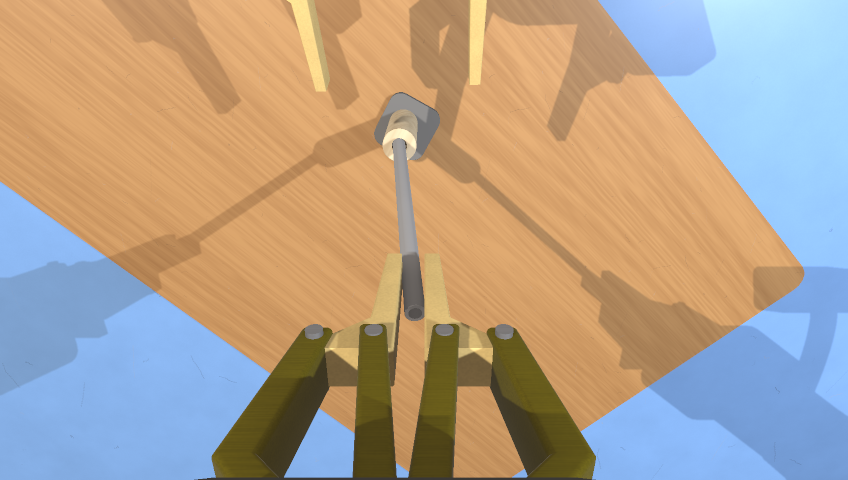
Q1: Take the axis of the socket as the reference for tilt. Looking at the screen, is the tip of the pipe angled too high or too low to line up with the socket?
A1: Too high

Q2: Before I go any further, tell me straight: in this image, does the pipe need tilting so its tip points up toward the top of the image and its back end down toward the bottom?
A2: No

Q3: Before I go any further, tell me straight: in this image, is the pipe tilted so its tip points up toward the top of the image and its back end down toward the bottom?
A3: Yes

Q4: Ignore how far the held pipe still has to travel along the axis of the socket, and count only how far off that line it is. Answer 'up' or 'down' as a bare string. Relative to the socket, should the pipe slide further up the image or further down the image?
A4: down

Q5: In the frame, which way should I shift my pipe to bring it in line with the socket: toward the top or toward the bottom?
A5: bottom

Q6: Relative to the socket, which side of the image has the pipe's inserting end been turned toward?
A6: Left

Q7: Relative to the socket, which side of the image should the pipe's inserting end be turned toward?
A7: Right

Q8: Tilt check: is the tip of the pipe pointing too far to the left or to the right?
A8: left
